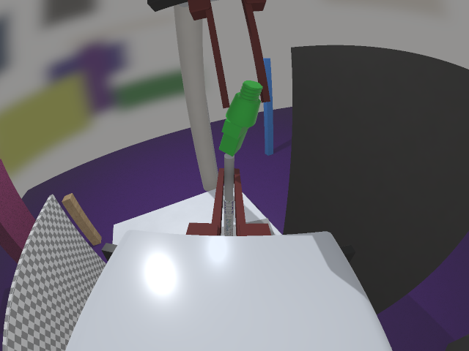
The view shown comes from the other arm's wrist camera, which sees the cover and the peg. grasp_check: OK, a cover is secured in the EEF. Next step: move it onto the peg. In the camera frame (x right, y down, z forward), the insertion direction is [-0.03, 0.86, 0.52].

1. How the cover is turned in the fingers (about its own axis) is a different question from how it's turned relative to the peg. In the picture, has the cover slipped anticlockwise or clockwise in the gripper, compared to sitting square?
clockwise
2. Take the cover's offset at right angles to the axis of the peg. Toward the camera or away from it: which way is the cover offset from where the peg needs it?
Toward
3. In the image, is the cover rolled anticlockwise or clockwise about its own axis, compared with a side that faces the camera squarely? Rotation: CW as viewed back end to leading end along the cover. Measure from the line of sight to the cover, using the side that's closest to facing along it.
clockwise
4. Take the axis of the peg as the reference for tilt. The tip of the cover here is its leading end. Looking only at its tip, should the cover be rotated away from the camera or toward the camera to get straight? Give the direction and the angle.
Toward the camera, 14°
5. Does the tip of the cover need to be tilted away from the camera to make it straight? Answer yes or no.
no
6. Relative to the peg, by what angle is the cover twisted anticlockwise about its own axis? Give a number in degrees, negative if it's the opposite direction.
-24
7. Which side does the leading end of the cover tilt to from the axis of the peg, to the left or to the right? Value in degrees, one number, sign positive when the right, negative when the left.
-15
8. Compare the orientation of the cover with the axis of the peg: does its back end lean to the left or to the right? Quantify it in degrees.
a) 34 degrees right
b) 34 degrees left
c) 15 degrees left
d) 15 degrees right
d
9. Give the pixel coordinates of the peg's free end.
[229, 155]
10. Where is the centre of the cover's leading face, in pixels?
[229, 148]
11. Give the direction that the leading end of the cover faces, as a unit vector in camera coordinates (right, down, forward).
[-0.29, 0.67, 0.68]
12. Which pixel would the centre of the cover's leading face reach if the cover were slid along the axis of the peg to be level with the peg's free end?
[229, 157]
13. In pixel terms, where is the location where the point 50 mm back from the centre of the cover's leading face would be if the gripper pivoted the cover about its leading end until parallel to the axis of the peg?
[231, 86]
